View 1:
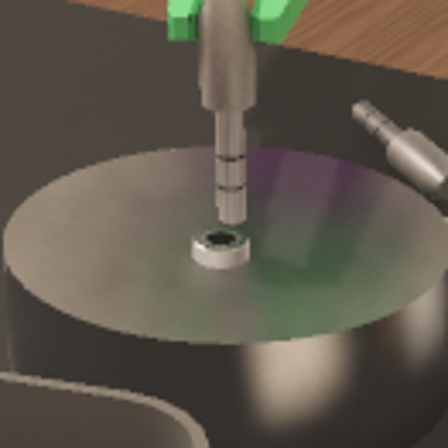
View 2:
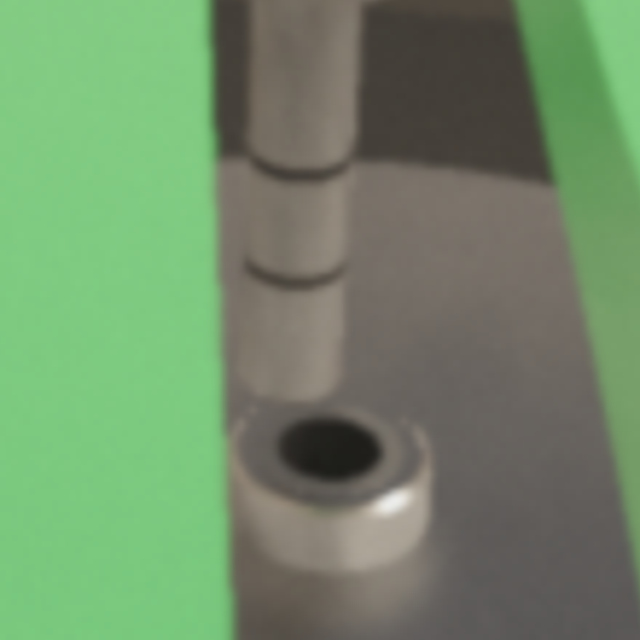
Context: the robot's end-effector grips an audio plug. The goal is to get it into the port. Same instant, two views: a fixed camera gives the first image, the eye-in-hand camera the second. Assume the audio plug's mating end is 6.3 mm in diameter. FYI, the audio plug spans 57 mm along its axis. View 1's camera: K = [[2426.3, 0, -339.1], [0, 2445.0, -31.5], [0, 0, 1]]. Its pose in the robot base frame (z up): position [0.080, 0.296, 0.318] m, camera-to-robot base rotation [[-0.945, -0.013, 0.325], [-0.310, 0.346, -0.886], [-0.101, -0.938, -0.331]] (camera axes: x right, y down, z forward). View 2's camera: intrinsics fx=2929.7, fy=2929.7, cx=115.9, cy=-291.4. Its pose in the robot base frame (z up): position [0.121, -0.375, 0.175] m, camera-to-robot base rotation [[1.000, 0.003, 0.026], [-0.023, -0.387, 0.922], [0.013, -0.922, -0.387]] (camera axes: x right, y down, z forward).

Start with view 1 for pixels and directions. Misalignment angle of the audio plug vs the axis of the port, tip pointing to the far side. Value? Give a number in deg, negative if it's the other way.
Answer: 1
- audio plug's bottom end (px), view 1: (232, 220)
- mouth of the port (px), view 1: (220, 238)
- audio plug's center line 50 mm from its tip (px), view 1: (225, 18)
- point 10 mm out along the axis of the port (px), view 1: (219, 199)
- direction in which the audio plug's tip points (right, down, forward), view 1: [0.11, 0.93, 0.34]
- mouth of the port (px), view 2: (329, 449)
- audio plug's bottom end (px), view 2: (288, 384)
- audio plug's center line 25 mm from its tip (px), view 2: (306, 32)
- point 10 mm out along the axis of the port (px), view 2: (336, 316)
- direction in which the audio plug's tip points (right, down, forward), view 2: [-0.02, 0.93, 0.37]
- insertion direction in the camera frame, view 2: [-0.01, 0.92, 0.39]
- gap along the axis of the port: 5 mm
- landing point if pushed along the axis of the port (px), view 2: (285, 446)
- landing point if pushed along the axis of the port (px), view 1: (233, 239)
